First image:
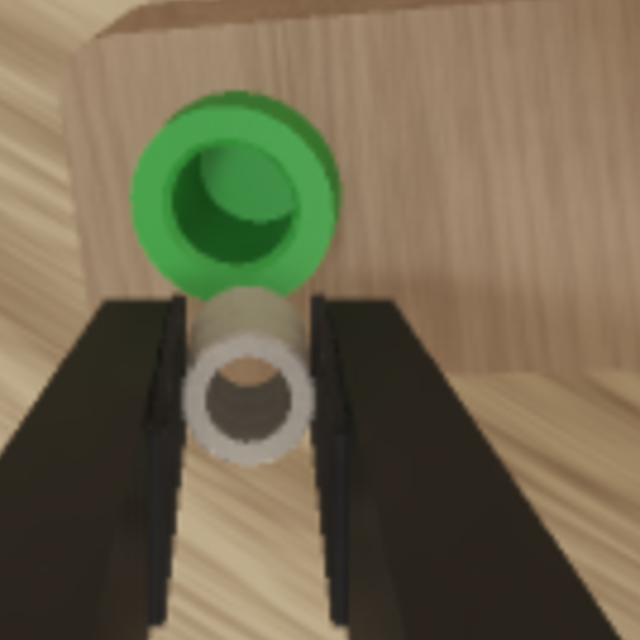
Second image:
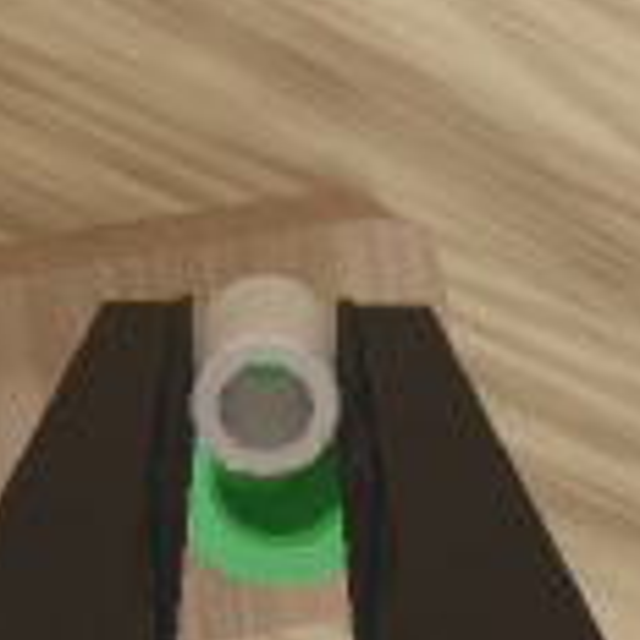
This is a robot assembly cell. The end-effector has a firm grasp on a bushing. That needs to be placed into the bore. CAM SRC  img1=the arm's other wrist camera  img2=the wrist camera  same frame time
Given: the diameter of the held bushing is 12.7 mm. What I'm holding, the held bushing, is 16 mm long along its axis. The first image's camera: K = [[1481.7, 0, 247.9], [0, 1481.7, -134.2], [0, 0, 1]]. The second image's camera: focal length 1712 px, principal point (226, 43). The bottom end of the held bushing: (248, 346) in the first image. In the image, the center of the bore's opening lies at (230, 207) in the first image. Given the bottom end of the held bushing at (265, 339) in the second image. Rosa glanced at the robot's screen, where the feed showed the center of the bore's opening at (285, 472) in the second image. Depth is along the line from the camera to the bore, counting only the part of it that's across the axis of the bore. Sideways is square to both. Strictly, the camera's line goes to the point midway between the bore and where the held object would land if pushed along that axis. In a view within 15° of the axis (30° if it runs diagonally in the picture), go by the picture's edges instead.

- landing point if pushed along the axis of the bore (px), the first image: (253, 335)
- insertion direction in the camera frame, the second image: [-0.17, -0.08, 0.98]
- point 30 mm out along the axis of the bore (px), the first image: (158, 325)
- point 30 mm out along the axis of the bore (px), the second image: (363, 597)

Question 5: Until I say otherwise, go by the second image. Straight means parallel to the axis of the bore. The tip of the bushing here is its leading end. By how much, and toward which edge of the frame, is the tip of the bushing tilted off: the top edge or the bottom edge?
6.8° toward the top edge

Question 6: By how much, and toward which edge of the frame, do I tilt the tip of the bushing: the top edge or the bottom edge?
6.8° toward the bottom edge

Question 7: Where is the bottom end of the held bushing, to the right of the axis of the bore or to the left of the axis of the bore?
left

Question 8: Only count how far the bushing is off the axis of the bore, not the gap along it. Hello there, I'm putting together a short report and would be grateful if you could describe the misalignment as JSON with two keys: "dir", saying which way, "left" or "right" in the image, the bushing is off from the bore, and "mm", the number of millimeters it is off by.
{"dir": "left", "mm": 2.5}
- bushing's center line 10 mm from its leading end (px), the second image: (265, 381)
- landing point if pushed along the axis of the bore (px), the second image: (259, 332)
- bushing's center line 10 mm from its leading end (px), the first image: (248, 379)

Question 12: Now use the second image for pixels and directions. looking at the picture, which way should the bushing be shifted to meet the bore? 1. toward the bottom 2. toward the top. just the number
1

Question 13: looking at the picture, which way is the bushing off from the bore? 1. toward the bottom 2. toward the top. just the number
2
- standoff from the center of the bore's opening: 2.8 mm
